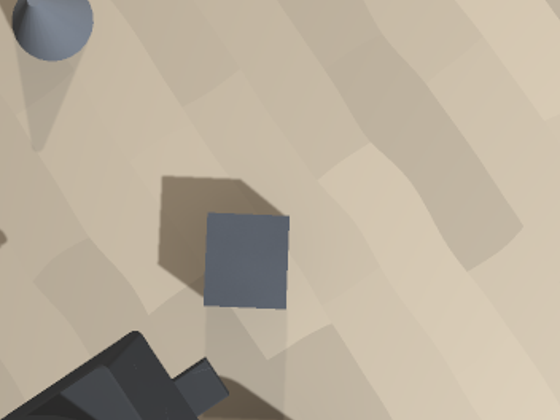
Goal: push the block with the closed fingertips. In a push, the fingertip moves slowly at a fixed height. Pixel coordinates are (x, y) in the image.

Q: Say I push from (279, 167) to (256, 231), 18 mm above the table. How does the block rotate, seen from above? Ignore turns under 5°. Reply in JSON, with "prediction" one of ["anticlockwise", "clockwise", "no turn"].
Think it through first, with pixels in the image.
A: In the image, it goes mostly down.
The center of mass is at (246, 259).
The push's line passes through the center of mass.
Pushing down, through the center of mass, slides it with almost no turn.
Answer: {"prediction": "no turn"}
